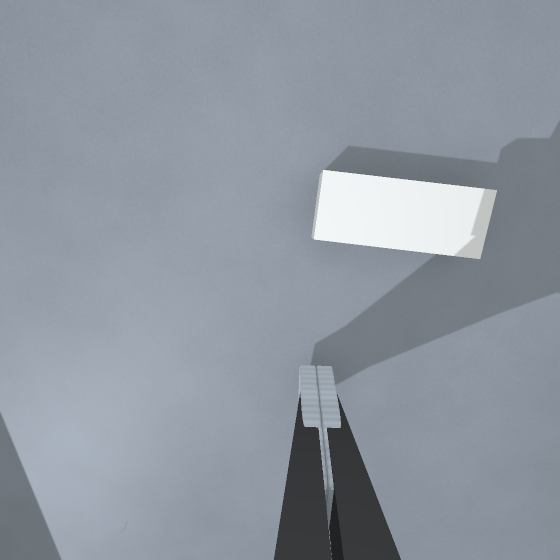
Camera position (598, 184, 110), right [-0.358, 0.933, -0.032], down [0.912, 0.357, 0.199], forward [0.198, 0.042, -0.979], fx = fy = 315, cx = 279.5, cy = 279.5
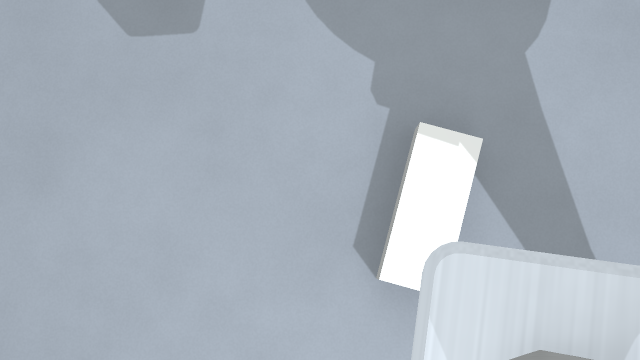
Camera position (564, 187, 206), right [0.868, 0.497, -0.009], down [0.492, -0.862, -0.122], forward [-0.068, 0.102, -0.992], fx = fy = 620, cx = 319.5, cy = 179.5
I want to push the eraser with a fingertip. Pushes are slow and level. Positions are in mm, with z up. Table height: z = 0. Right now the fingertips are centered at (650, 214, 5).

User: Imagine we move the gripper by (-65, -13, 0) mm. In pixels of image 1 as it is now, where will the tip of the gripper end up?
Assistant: (355, 193)

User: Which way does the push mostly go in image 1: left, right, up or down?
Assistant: up

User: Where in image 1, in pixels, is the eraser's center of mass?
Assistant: (397, 215)

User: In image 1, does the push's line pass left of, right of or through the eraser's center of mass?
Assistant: Left of it

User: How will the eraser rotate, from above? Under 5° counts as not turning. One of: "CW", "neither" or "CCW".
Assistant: CW

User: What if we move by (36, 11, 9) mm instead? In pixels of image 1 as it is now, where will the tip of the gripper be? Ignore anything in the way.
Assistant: (308, 489)
